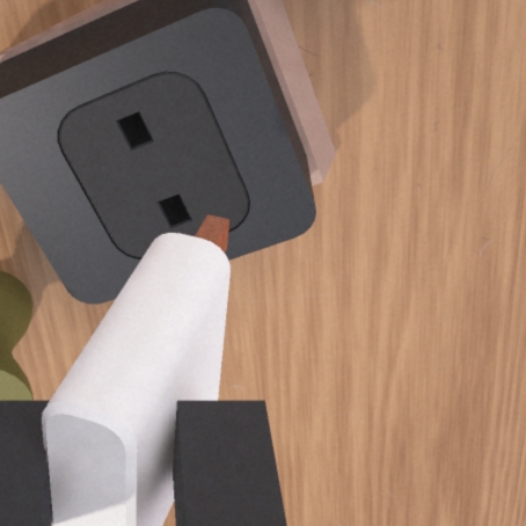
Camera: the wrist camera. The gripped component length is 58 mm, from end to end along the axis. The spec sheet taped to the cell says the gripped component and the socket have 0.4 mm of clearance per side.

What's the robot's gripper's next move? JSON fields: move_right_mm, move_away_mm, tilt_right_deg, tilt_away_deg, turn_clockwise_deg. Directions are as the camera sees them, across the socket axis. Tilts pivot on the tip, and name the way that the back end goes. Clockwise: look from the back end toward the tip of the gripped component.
{"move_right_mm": -12.3, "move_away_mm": 3.4, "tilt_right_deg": 19, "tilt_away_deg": -1, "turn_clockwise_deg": -26}
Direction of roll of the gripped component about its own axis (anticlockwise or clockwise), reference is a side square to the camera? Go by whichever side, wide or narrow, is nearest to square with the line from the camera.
Anticlockwise
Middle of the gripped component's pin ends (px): [214, 279]
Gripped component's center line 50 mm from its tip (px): [110, 470]
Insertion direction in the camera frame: [0.07, -0.66, 0.74]
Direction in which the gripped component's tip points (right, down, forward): [0.38, -0.64, 0.67]
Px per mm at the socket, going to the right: 4.5
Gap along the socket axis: 0.0445 m
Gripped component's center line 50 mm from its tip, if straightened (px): [218, 482]
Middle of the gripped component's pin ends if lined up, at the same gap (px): [147, 292]
